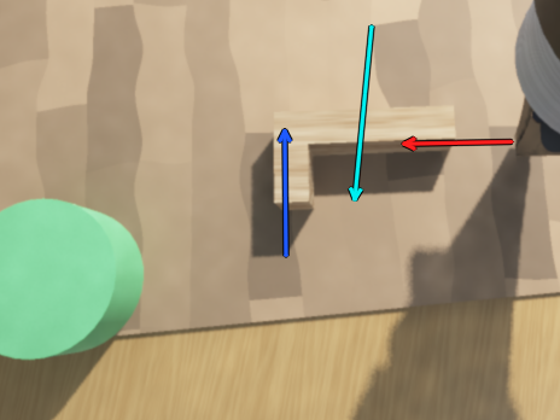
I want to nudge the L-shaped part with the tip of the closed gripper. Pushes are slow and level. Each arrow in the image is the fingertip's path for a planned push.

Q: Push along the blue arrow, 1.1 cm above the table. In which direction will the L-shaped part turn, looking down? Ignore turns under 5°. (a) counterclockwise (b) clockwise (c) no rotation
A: b

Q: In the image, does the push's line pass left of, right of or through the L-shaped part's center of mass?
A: Left of it

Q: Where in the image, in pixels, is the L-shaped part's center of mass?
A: (348, 142)

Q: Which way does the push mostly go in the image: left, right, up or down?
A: up
